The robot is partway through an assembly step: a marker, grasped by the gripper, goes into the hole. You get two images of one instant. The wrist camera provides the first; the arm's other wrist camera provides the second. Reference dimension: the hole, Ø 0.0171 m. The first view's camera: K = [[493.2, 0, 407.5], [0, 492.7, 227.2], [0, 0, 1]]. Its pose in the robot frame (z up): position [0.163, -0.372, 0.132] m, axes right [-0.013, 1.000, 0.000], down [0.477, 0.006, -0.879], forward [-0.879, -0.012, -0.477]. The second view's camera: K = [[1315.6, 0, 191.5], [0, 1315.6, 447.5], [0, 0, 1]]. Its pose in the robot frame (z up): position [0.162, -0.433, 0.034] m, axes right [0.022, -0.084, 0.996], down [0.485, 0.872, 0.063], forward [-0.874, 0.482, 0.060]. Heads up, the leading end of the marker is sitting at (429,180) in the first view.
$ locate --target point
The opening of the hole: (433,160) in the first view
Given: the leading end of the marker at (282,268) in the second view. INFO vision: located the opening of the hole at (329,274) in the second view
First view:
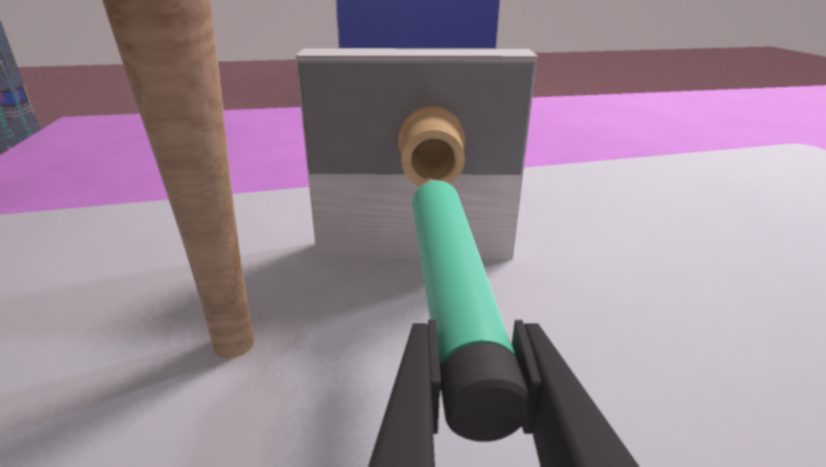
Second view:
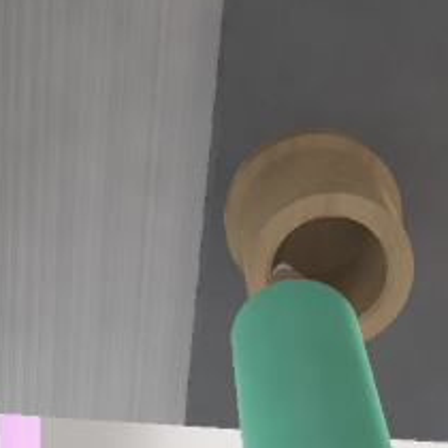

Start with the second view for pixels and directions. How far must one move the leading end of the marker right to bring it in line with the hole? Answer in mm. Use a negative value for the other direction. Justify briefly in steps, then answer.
Leading end at (282,268), hole at (329,274)
Gap along the axis ≈ 2.0 mm
Pushed straight in, it lands at (281,263)
Its miss has a component of 44.3 px left
Scale that way ≈ 6.97 px/mm
Offset = 44.3 / 6.97 = 6.4 mm
Answer: 6.4
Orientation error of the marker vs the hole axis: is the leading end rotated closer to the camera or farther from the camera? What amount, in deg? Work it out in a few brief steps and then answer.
Leading end at (282,268)
30 mm back along its center line: (301,373)
If it were straight, that would be at (302,357)
The difference has a component of 15.1 px farther from the camera
At about 7.29 px/mm, that's 15.1 / 7.29 = 2.1 mm
Its back end leans asin(2.1 / 30) = 4° that way, so its leading end points closer to the camera
Answer: 4° closer
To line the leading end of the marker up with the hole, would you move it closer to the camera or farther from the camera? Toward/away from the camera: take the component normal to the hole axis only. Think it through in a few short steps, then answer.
The second view: leading end at (282,268), hole at (329,274)
The first view: leading end at (429,180), hole at (433,160)
Let g be the gap along the axis, d the offset away from the second view's camera, and s the offset to the right in the second view
s ≈ -6.4 mm
In the second view it looks -2.9 mm out along the axis: 0.39 g + 0.92 d + 0.04 s = -2.9
In the first view it looks 7.3 mm out along the axis: 0.36 g - 0.24 d - 0.9 s = 7.3
Solving: g = 1.8 mm, d = -3.7 mm
Answer: farther
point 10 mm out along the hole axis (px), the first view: (433,170)
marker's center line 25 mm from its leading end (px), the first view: (436,207)
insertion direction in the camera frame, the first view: [0.01, -0.48, 0.88]
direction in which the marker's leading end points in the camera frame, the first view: [-0.06, -0.47, 0.88]
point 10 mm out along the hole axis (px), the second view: (338,301)
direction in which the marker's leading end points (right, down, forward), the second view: [-0.02, -0.55, 0.84]
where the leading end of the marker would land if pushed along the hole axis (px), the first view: (429,178)
